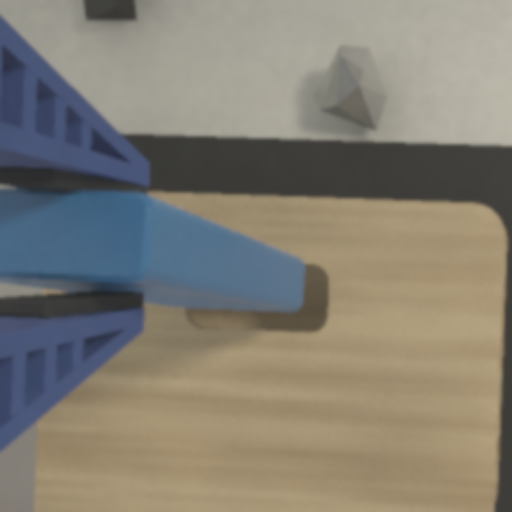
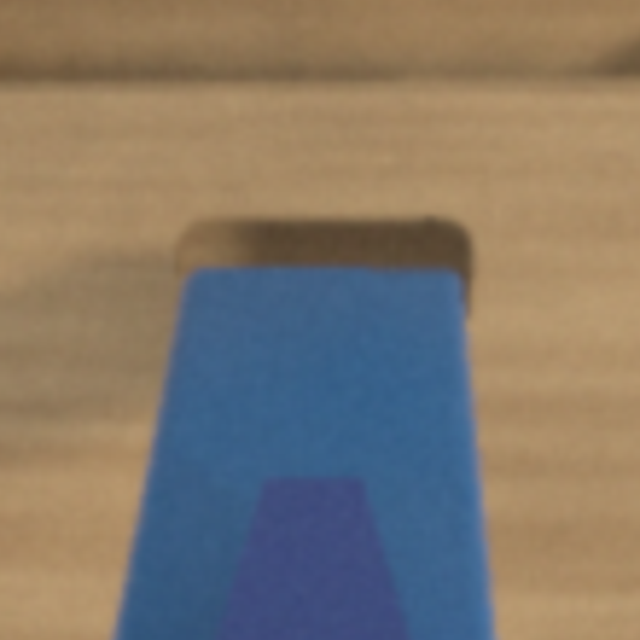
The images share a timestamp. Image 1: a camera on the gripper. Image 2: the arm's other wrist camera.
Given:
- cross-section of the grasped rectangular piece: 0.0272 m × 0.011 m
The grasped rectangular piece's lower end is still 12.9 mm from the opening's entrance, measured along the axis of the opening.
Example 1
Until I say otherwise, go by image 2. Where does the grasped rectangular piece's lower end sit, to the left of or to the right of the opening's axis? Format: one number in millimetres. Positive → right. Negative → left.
0
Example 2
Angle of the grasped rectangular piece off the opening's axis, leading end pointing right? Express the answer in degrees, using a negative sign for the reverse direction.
+1.4
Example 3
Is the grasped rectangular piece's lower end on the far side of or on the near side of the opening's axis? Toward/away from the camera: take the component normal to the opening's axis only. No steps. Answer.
Near side
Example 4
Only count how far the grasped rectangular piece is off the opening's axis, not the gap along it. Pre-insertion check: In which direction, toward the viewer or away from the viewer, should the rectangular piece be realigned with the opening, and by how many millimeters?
Away from the viewer, 3 mm
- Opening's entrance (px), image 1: [256, 296]
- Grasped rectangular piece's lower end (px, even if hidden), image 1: [237, 282]
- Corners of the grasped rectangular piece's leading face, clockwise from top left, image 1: [177, 255], [302, 260], [299, 308], [173, 303]
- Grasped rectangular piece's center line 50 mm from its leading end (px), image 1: [127, 254]
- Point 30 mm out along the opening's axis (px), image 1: [209, 302]
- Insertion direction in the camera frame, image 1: [0.05, 0.01, 1.00]
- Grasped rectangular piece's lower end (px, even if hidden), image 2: [322, 317]
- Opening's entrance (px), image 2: [324, 279]
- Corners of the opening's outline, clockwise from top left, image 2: [173, 217], [475, 216], [470, 338], [178, 339]
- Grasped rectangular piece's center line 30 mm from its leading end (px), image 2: [315, 468]
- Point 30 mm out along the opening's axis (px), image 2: [325, 444]
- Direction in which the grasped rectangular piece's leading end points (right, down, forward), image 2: [0.03, -0.31, 0.95]
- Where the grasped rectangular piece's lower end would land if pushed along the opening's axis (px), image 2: [322, 252]
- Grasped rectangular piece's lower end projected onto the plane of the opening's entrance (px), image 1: [256, 280]
